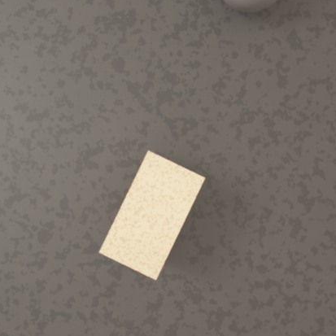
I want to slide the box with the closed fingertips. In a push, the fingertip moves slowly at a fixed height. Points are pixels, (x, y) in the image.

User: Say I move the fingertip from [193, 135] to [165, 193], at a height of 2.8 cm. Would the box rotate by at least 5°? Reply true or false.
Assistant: false
